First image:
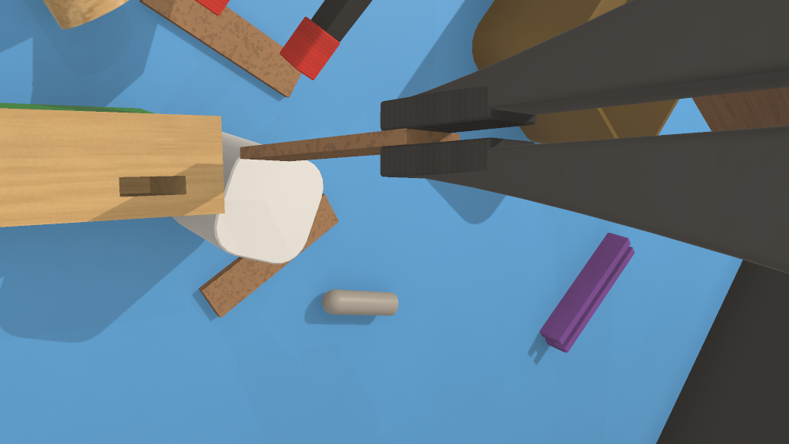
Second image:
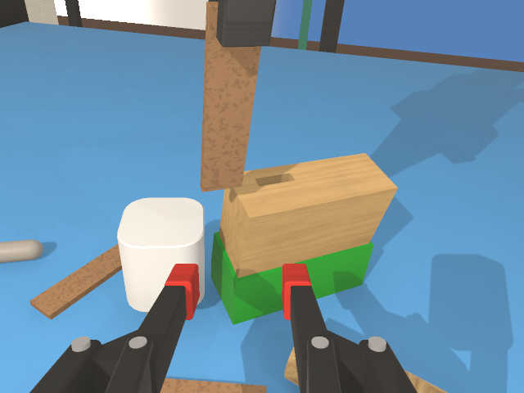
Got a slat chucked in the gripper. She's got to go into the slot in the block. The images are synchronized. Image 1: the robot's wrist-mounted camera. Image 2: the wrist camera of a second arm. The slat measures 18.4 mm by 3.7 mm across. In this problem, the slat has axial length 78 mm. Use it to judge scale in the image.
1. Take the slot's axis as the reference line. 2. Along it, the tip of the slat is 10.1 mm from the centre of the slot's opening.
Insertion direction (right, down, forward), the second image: [-0.15, 0.72, 0.67]

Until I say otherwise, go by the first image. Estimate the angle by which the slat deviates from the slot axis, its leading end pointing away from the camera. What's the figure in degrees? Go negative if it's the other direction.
-2

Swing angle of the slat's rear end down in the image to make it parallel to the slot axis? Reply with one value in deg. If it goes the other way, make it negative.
1

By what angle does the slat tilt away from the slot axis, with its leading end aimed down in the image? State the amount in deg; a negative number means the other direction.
1
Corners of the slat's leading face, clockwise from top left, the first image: (239, 147), (289, 150), (289, 161), (239, 158)
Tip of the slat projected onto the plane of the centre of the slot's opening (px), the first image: (250, 155)
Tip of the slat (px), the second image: (221, 186)
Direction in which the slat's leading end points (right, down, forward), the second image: [-0.14, 0.71, 0.70]

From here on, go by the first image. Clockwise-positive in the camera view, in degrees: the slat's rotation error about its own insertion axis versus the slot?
3°

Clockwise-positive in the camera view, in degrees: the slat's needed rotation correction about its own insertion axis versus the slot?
-3°
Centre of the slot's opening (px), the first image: (153, 186)
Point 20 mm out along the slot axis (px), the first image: (179, 186)
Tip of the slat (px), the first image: (265, 154)
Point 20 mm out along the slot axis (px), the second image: (282, 148)

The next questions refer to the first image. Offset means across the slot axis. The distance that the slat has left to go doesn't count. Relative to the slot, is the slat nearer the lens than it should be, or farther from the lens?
Farther

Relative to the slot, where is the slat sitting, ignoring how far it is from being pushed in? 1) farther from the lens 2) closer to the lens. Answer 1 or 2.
1
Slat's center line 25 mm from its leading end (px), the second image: (225, 142)
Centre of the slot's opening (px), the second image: (275, 179)
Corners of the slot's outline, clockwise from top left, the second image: (254, 178), (290, 173), (295, 180), (259, 186)
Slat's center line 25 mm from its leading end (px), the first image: (308, 150)
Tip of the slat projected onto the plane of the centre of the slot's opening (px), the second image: (219, 202)

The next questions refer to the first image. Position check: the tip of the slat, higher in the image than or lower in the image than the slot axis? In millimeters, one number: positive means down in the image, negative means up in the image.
-9.1

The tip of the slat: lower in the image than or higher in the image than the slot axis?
Higher

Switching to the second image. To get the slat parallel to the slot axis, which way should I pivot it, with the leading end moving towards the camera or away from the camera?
Towards

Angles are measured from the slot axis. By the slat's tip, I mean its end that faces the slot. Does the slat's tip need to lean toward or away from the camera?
It needs to lean toward the camera.

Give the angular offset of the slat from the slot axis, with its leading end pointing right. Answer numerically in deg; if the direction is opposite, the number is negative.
1

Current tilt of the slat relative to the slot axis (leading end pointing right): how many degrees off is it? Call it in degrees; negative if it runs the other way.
1
